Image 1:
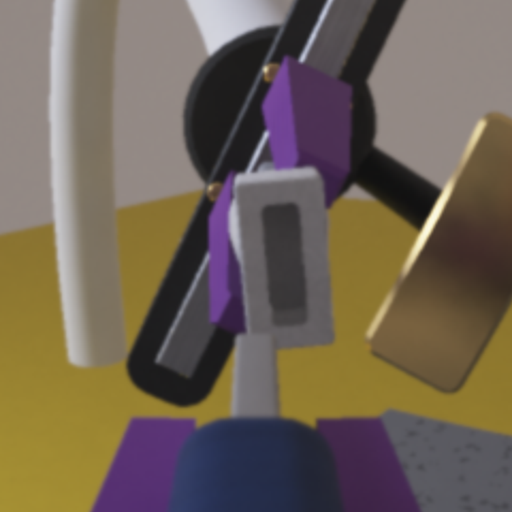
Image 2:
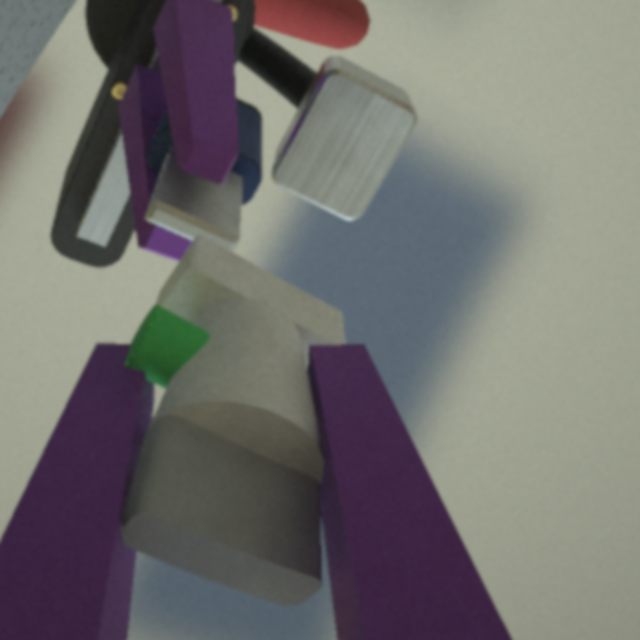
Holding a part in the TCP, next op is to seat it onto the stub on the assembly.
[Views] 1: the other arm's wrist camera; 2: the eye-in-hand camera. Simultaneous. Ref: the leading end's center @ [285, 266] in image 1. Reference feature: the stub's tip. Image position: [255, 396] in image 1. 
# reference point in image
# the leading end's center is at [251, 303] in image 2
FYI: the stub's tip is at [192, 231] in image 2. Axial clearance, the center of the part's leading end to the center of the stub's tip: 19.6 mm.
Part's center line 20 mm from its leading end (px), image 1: [280, 235]
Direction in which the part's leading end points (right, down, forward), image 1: [0.00, 0.06, -1.00]
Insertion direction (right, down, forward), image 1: [0.00, 0.11, -0.99]
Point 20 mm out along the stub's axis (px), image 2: [178, 300]
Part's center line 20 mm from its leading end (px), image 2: [240, 400]
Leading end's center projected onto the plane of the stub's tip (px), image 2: [252, 234]
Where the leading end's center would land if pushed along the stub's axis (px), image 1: [292, 319]

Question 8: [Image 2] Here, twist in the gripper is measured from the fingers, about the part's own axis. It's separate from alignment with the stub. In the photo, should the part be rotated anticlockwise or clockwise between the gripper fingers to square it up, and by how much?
It should be rotated 30° anticlockwise between the fingers.

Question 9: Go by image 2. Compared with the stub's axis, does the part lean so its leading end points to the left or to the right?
Right

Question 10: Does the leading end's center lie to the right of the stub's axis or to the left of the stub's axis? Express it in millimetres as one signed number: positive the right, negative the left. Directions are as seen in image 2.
9.6

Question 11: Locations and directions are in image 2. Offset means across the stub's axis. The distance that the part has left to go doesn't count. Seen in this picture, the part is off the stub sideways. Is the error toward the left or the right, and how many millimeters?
Toward the right, 9.6 mm

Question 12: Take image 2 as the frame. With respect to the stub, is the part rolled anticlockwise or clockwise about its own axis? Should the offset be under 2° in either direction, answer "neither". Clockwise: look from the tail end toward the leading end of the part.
Clockwise

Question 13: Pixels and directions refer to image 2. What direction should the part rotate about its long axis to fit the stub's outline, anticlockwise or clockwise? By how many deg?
5° anticlockwise

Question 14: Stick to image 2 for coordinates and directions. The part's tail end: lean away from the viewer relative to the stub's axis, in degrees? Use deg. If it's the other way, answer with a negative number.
-1

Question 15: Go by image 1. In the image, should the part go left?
Yes
